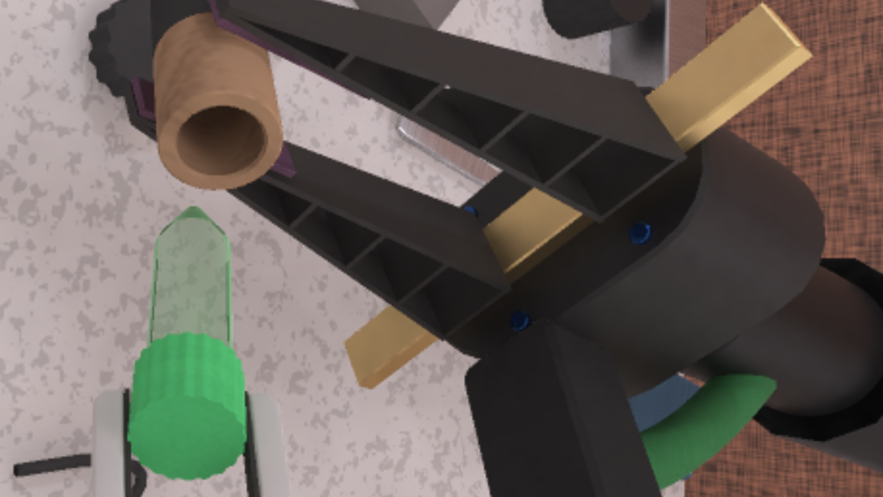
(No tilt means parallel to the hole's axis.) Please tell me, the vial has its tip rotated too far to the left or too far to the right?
Too far to the right.
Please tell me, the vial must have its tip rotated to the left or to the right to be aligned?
To the left.
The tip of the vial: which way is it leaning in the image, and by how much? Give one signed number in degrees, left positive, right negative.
-3°
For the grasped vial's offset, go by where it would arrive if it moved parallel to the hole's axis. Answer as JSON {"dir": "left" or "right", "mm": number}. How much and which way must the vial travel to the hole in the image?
{"dir": "right", "mm": 6}
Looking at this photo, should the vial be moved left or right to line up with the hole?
It should be moved right.
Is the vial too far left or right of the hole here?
left
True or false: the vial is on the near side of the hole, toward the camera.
False
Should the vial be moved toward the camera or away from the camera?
toward the camera
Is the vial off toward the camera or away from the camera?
away from the camera
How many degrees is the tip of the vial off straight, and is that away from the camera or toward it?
10°, away from the camera
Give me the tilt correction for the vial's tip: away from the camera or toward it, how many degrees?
Toward the camera, 10°
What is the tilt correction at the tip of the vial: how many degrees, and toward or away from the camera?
10° toward the camera
